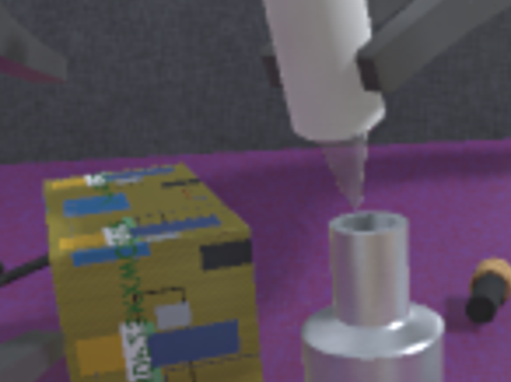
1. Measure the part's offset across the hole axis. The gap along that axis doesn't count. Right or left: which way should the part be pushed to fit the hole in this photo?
It should be pushed to the right.

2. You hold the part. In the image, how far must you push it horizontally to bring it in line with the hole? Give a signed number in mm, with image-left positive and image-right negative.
-2.3 mm

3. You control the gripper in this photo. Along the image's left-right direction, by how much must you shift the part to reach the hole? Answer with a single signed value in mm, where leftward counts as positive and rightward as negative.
-2.3 mm

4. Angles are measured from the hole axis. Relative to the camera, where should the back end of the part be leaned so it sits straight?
Away from the camera

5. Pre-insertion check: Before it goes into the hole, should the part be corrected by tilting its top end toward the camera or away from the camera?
Its top end should be tilted 17.9° away from the camera.

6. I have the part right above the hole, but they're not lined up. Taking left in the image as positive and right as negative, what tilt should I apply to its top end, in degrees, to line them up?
-7.2°

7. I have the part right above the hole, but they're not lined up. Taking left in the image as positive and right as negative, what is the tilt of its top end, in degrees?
7.2°
